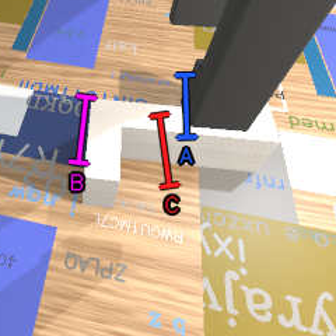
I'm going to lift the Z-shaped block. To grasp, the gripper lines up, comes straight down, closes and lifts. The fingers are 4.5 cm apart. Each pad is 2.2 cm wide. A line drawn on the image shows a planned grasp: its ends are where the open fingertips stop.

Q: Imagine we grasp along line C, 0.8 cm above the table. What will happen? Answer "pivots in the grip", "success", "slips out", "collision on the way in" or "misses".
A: success
